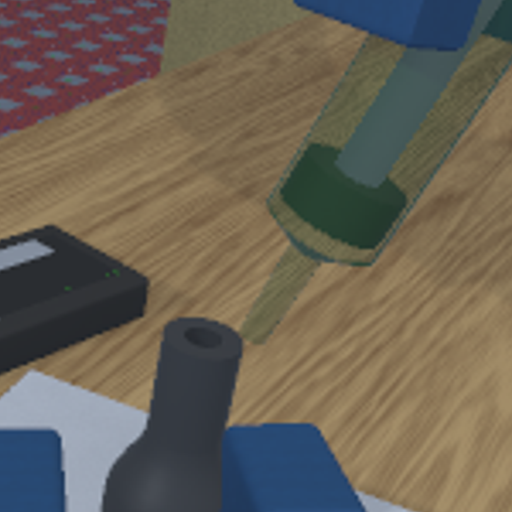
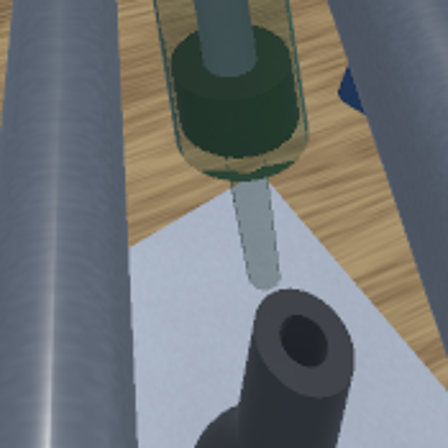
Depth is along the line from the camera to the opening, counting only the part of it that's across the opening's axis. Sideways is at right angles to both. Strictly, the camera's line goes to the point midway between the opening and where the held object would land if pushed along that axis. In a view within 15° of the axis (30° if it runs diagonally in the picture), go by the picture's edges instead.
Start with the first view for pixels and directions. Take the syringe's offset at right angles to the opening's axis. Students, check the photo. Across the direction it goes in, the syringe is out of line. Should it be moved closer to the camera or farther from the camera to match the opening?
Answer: Farther
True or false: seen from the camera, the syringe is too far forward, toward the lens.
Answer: True
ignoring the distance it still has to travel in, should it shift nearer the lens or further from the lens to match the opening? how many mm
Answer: further from the lens, 0.7 mm
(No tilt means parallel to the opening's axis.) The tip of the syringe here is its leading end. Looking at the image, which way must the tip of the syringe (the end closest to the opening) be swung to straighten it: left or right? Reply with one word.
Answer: right
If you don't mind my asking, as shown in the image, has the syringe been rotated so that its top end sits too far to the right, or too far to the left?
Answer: Its top end sits 18.2° too far to the right.
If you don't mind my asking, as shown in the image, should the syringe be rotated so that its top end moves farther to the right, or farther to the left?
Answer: Its top end should move 18.2° farther to the left.
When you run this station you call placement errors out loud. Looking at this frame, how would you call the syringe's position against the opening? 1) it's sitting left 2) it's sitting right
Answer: 2
